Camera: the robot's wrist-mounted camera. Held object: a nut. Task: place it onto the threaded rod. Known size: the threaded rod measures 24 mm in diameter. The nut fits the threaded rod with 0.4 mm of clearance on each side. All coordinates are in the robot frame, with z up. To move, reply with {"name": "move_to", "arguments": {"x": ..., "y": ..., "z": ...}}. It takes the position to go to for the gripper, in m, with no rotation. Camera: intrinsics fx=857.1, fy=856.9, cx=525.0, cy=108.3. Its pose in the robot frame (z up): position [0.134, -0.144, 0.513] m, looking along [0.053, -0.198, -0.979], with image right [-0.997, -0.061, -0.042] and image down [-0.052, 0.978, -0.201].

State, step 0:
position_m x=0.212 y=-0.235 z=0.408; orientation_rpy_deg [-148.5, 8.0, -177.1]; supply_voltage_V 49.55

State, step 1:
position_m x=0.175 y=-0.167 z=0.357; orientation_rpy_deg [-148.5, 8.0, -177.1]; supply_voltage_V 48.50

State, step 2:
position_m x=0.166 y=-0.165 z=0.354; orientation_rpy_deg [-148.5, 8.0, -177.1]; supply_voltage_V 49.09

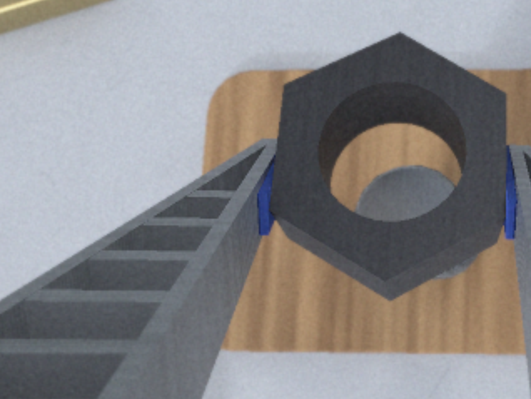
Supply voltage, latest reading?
49.09 V
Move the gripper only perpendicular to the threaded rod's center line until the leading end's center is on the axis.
{"name": "move_to", "arguments": {"x": 0.166, "y": -0.159, "z": 0.354}}
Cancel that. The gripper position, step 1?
x=0.175 y=-0.167 z=0.357
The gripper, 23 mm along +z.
{"name": "move_to", "arguments": {"x": 0.166, "y": -0.165, "z": 0.377}}
